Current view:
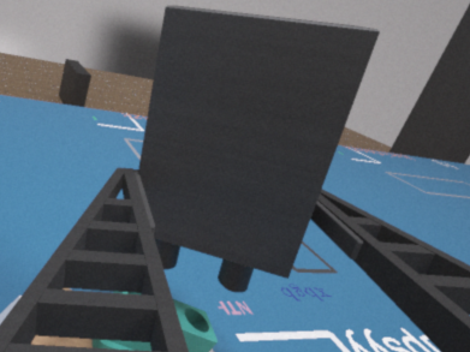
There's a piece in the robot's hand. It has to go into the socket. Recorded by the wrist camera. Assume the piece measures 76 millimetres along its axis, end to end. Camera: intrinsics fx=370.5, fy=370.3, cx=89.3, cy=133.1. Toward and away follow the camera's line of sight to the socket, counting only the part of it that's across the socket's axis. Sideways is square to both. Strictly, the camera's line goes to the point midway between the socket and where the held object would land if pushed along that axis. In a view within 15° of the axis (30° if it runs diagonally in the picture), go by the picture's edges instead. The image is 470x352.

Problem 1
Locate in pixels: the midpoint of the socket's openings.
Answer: (169, 309)
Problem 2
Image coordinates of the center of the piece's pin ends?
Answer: (196, 272)
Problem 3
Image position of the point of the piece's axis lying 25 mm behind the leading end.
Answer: (214, 202)
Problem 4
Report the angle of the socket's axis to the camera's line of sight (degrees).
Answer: 57°
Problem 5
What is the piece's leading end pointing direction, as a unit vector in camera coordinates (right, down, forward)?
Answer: [-0.10, 0.93, 0.36]
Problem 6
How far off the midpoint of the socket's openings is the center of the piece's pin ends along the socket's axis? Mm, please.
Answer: 17 mm
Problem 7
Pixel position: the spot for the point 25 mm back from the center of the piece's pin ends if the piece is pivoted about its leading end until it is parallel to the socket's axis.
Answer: (242, 209)
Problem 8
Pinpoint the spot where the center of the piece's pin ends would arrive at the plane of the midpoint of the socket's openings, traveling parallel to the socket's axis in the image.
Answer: (168, 309)
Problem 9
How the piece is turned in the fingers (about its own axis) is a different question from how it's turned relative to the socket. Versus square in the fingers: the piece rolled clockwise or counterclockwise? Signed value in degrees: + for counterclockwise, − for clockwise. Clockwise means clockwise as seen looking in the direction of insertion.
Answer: -21
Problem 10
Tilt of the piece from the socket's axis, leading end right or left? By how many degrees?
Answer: Right, 16°
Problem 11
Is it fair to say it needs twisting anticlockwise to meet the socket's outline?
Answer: Yes
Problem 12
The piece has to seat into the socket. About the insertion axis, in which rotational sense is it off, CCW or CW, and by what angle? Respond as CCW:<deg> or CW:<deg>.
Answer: CW:21
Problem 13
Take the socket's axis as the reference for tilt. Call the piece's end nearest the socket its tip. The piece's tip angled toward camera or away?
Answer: away
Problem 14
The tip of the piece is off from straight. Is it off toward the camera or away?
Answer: away
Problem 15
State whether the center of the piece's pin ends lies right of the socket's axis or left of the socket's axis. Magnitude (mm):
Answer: 0 mm
